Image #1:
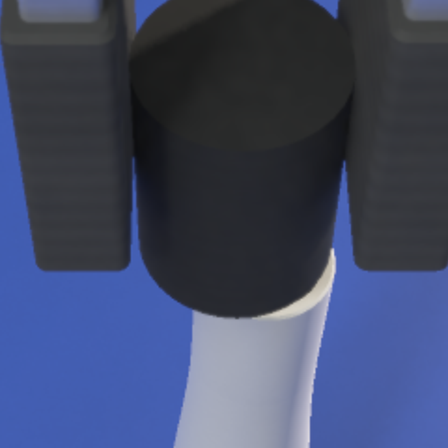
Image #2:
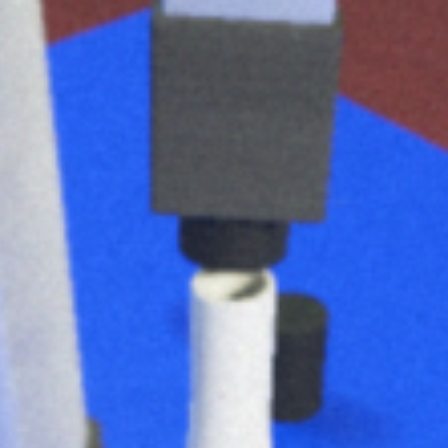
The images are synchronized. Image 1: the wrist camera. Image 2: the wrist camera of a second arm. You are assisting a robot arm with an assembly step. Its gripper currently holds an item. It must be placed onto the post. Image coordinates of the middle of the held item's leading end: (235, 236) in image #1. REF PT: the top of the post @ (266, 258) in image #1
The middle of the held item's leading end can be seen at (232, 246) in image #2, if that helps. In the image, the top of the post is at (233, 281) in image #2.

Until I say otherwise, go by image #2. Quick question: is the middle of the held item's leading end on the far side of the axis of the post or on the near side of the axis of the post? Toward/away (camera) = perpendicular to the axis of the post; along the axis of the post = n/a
far side
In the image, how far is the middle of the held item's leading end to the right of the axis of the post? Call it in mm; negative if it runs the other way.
-0.3
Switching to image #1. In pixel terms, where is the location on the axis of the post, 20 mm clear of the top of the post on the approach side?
(282, 129)
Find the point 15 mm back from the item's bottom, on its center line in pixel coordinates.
(239, 136)
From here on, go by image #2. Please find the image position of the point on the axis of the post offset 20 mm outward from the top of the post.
(237, 161)
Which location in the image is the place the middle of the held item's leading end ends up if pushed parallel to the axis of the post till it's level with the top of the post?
(231, 270)
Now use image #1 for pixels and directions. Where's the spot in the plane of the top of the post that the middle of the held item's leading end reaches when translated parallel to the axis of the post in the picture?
(232, 261)
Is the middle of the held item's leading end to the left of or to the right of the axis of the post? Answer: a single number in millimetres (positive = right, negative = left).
-3.1
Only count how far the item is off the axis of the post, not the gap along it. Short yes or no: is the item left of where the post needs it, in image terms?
Yes
